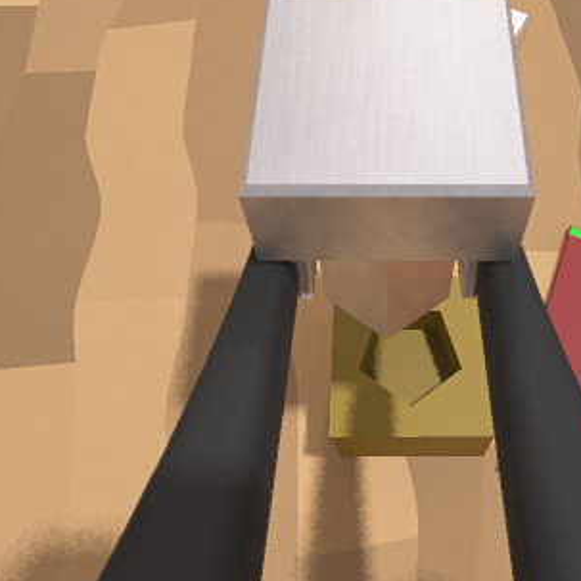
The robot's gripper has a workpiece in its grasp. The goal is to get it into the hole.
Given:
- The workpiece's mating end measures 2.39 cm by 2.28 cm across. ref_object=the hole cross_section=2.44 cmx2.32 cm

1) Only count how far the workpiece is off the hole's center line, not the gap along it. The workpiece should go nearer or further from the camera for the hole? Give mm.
Nearer, 4.5 mm.

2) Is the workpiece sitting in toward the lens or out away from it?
out

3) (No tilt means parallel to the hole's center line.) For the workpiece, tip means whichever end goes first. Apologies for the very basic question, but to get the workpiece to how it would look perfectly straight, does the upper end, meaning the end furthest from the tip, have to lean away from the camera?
No

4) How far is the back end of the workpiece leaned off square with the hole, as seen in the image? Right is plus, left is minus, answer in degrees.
2°

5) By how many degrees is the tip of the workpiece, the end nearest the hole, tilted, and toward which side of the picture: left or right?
2° to the left

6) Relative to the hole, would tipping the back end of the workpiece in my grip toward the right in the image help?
No

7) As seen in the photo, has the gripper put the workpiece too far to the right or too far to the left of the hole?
It has put it too far to the left.
